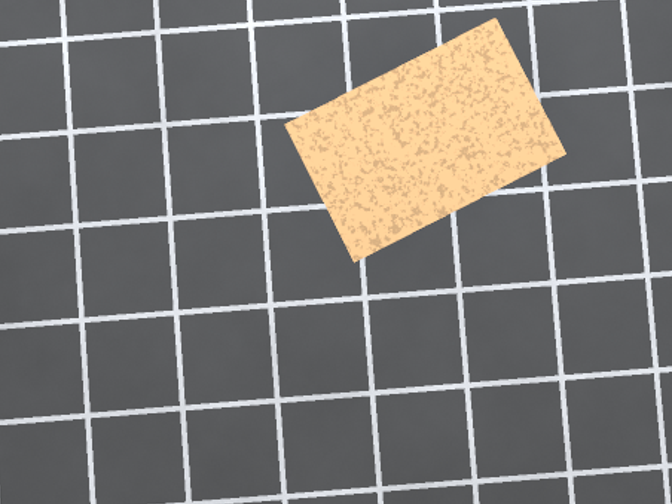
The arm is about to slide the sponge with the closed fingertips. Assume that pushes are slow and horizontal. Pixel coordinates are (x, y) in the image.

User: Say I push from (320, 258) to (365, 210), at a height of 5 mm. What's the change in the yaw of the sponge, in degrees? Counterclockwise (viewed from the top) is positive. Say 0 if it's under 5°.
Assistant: 0
